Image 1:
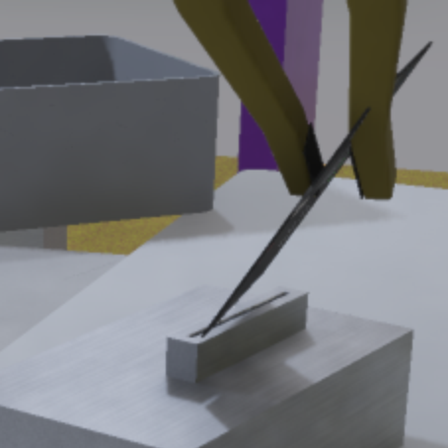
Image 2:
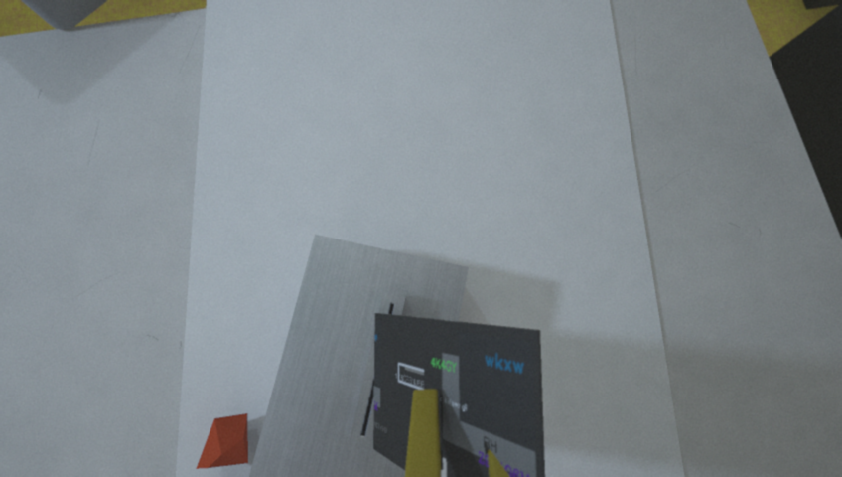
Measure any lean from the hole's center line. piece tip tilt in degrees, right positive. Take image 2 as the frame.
-32
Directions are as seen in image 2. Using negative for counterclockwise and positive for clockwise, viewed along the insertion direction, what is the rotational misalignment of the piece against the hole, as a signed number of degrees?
-14°
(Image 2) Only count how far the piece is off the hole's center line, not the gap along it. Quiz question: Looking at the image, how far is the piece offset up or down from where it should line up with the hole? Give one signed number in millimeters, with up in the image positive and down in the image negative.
-4.2 mm
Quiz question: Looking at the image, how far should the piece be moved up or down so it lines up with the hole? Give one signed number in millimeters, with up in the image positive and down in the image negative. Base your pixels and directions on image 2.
+4.2 mm
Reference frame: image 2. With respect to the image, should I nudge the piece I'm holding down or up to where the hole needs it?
up
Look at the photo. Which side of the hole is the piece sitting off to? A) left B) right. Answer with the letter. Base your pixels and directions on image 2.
A
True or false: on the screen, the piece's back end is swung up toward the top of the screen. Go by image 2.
False
